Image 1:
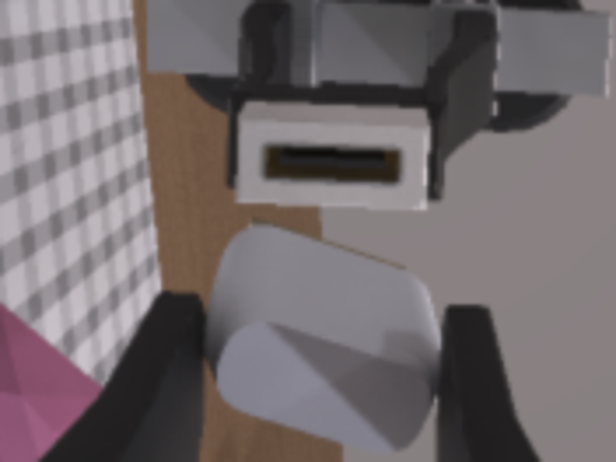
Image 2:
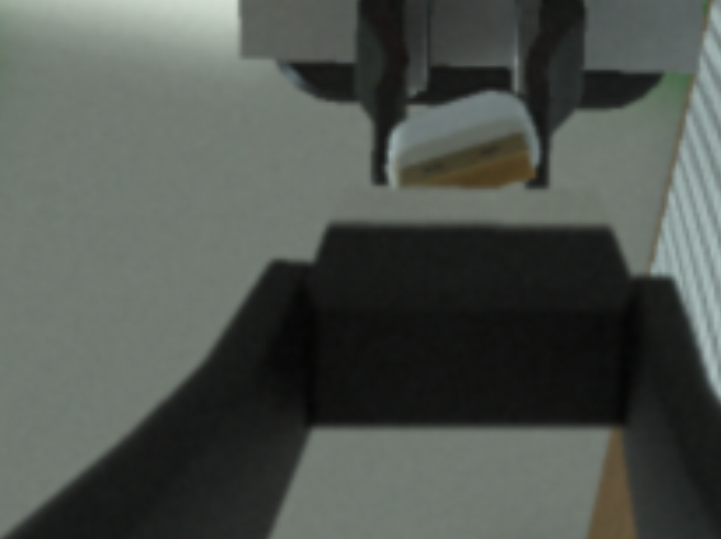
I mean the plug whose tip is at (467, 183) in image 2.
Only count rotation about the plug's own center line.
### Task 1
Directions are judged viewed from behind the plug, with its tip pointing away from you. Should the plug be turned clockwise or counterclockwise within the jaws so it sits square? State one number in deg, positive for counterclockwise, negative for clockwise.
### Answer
18
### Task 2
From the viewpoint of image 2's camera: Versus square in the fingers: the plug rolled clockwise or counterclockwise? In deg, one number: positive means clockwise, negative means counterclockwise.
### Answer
-18
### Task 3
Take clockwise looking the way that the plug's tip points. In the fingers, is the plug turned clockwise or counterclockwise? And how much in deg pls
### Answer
clockwise, 18 deg
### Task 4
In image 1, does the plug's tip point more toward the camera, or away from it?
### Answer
away
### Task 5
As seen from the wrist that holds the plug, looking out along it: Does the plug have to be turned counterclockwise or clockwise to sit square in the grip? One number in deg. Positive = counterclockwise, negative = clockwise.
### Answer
18
